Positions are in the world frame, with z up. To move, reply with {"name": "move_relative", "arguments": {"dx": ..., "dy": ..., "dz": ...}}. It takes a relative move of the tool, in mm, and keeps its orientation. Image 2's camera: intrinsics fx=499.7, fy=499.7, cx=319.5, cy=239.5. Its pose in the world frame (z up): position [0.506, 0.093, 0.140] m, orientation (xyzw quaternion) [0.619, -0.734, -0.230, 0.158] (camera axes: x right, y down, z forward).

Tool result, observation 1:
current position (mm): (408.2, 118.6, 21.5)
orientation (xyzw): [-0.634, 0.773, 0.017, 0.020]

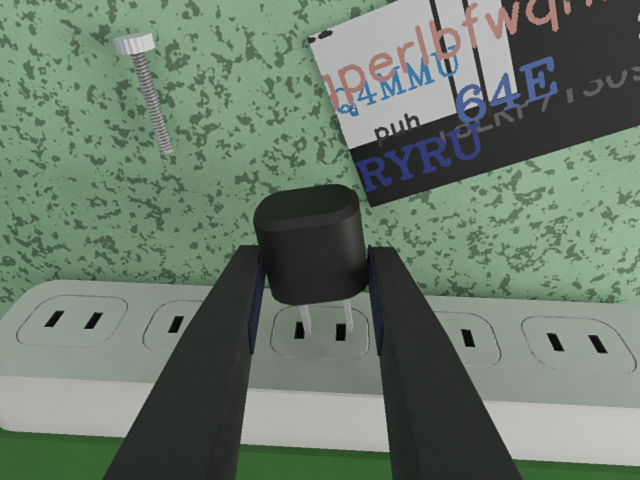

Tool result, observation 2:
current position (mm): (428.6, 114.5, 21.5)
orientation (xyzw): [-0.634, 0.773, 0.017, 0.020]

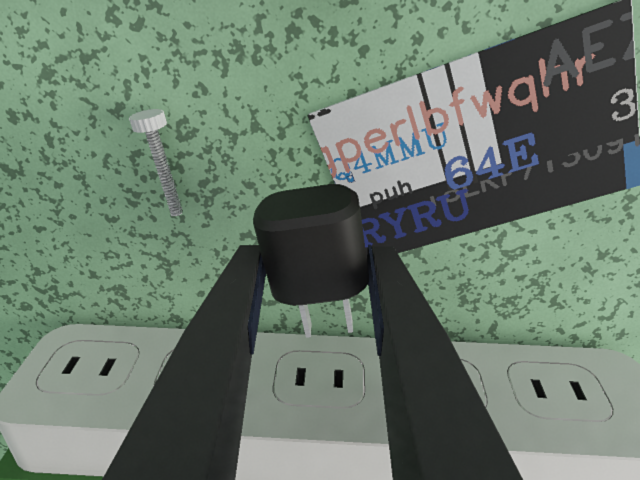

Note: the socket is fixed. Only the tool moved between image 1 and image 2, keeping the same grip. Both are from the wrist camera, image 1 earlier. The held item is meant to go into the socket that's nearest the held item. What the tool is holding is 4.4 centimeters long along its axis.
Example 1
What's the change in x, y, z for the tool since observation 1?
(20.4, -4.1, 0.0)
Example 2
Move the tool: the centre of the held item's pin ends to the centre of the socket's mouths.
{"name": "move_relative", "arguments": {"dx": -23.4, "dy": 7.6, "dz": -2.7}}
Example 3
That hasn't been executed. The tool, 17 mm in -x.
{"name": "move_relative", "arguments": {"dx": -17.0, "dy": 0.0, "dz": 0.0}}
